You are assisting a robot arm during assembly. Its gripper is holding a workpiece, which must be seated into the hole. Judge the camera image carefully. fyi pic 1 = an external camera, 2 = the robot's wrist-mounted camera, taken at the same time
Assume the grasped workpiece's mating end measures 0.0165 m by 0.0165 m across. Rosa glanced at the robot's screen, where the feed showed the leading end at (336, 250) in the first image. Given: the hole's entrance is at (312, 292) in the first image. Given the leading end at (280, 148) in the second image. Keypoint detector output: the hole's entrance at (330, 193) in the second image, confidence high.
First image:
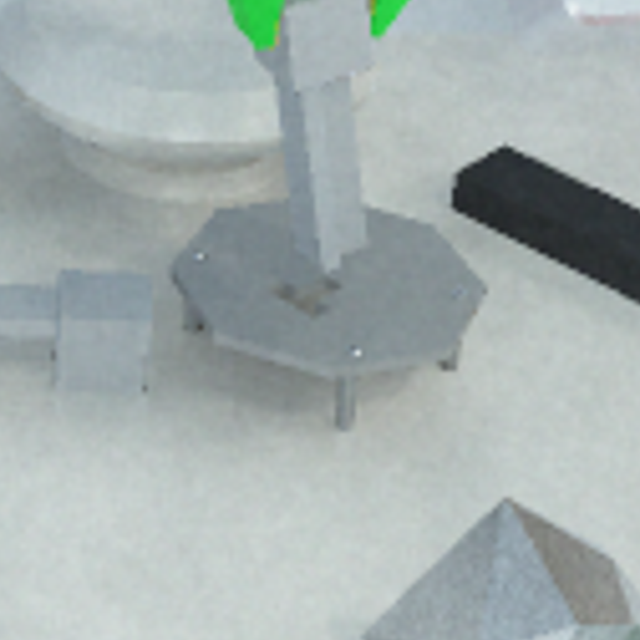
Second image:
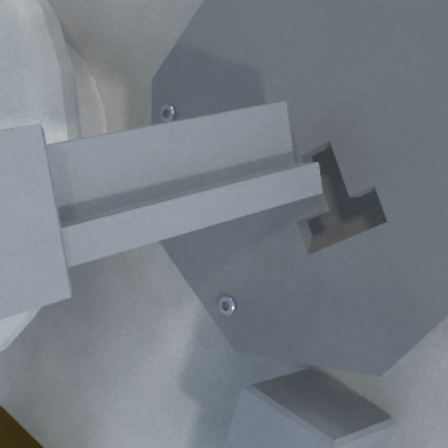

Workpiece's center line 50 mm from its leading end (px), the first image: (317, 85)
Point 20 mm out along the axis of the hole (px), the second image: (264, 195)
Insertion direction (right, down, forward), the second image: [0.70, -0.05, 0.71]
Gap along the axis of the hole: 8.9 mm
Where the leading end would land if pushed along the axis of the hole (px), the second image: (309, 149)
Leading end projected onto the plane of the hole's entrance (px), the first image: (332, 278)
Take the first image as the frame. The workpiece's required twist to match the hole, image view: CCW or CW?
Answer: CCW
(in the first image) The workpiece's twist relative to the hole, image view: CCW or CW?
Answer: CW
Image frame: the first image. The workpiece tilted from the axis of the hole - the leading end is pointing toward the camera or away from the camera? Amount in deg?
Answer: Toward, 1°
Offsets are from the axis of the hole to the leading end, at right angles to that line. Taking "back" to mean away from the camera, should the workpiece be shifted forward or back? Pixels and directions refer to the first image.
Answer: forward
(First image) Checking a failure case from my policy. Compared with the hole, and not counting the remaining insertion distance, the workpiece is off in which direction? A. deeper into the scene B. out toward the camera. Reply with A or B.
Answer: A
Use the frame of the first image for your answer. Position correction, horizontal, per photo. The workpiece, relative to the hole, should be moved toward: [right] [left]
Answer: Left
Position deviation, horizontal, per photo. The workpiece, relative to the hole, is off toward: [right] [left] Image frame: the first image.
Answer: Right
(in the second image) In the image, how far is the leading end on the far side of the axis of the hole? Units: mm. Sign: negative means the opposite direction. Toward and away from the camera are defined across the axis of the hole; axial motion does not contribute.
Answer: 4.7
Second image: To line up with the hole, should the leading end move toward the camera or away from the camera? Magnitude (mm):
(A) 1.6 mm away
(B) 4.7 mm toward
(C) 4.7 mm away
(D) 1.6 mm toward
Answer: B
